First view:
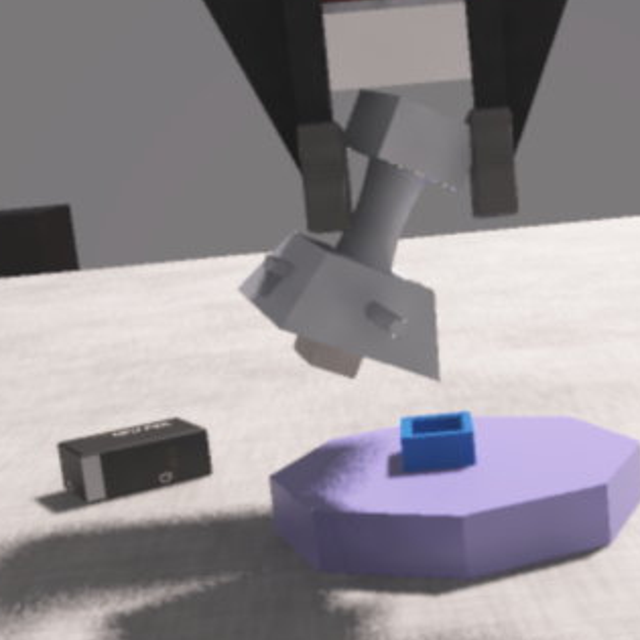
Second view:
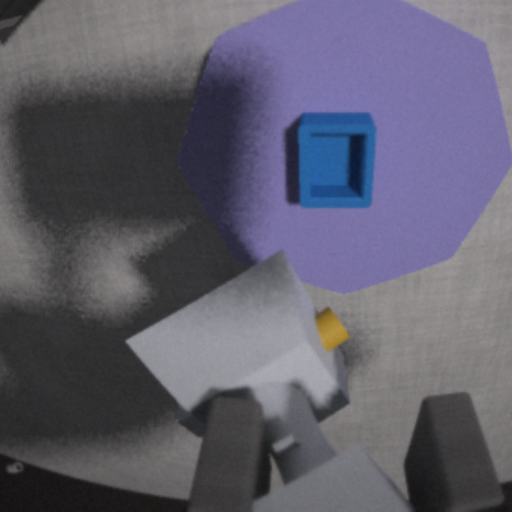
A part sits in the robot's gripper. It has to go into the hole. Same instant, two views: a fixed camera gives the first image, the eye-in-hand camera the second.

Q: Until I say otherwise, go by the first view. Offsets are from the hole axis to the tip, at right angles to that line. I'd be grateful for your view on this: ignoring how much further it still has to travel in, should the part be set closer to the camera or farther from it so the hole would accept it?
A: farther
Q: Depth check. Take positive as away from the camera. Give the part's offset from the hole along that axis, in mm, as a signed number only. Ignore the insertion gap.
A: -23.9
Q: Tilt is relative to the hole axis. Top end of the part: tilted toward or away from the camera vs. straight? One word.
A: away
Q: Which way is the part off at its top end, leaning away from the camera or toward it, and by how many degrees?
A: Away from the camera, 2°
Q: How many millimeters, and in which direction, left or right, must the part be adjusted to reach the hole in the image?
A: 19.5 mm, right
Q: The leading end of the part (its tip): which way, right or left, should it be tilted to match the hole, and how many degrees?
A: Right, 27°
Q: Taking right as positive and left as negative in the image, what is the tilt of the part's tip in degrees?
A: -27°
